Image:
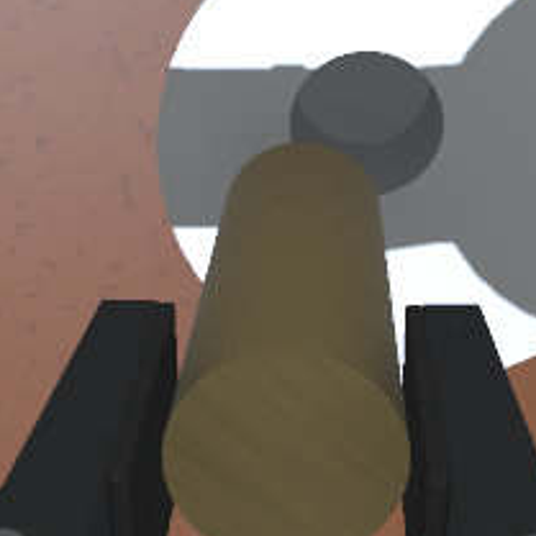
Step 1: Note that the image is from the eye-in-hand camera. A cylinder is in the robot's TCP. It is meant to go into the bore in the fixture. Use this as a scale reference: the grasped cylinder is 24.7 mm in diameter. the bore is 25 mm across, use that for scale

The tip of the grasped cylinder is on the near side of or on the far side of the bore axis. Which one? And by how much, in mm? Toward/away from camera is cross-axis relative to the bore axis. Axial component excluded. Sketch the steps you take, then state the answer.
Tip at (302, 216), bore at (366, 125)
Gap along the axis ≈ 8.8 mm
Pushed straight in, it lands at (303, 193)
Its miss has a component of 67.5 px to the far side
Scale that way ≈ 5.68 px/mm
Offset = 67.5 / 5.68 = 11.9 mm
Answer: 11.9 mm to the far side
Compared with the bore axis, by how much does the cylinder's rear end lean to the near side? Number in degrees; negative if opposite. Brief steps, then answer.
If it were straight, the cylinder would be seen about 25° from end-on
It's seen about 23° from end-on
Its rear end leans 25 - 23 = 2° to the near side, so its tip points to the far side
Answer: 2
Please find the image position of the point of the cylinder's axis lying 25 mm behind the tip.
(297, 287)
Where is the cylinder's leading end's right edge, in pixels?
(380, 215)
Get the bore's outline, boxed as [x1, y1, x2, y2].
[289, 51, 443, 195]
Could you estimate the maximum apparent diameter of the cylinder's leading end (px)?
156
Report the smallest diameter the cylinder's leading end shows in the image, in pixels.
144
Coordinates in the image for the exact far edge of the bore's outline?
(366, 196)
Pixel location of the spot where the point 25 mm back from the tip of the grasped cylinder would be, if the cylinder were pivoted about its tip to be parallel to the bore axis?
(297, 294)
